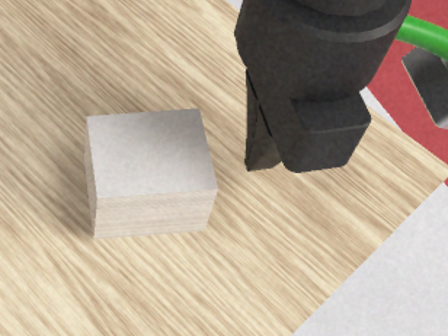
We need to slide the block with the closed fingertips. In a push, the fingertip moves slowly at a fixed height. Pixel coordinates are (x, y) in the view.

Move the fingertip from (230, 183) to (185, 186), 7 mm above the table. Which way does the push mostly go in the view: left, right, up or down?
left

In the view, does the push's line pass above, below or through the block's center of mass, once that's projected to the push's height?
Through it

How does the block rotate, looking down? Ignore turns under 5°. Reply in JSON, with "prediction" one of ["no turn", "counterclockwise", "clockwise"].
{"prediction": "no turn"}
